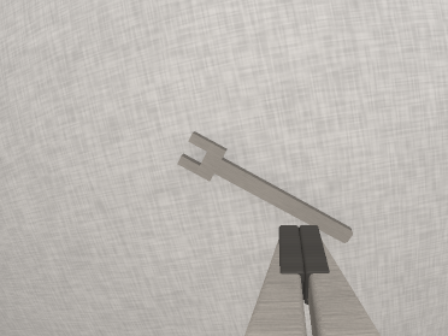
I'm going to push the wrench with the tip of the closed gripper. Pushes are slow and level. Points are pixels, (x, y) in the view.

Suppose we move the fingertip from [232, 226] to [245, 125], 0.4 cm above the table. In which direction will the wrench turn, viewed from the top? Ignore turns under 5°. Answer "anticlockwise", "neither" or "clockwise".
clockwise

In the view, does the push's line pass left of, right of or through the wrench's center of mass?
Left of it

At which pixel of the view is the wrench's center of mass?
[263, 189]

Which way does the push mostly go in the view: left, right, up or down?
up
